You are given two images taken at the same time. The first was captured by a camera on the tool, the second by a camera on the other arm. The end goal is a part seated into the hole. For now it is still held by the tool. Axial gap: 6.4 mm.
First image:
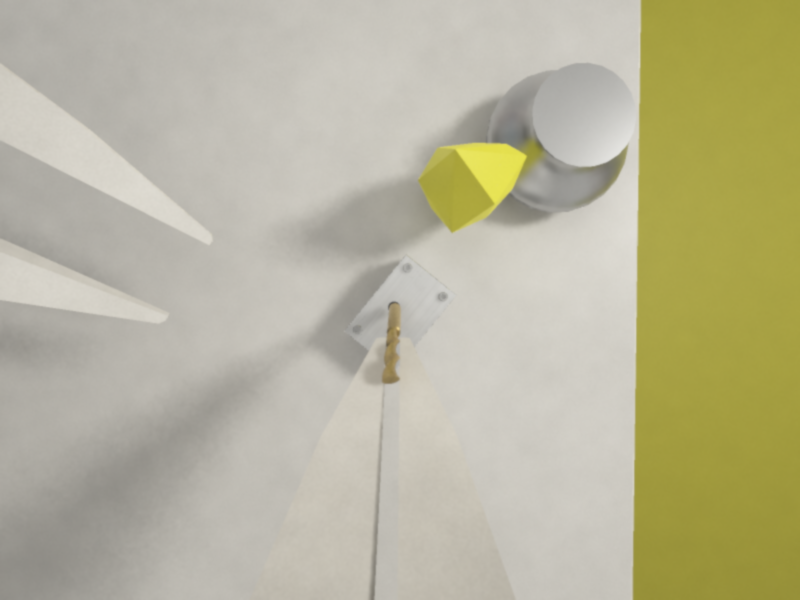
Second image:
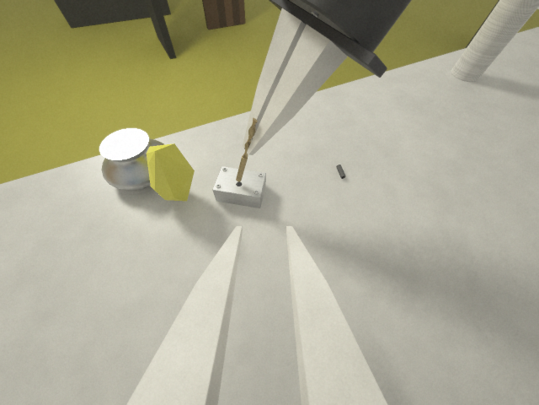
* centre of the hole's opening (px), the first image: [394, 307]
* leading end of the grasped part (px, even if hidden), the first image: [395, 308]
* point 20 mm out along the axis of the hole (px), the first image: [393, 308]
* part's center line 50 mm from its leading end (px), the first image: [392, 348]
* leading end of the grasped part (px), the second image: [238, 180]
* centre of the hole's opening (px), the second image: [239, 184]
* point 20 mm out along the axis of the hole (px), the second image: [237, 172]
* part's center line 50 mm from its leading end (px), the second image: [248, 143]
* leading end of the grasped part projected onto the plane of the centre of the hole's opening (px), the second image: [239, 183]
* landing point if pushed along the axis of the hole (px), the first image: [395, 308]
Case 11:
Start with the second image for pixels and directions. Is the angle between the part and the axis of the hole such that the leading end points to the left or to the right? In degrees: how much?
left, 17 degrees
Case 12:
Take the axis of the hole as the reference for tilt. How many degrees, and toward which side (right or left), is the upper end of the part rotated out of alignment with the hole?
17° to the right
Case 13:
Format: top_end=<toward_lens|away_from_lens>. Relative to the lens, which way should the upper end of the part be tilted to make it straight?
top_end=toward_lens
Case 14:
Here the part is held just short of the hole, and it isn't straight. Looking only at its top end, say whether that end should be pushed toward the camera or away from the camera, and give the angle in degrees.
Toward the camera, 5°
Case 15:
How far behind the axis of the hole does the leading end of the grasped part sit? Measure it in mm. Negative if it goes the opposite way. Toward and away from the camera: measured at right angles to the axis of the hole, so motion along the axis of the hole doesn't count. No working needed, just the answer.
+0.7
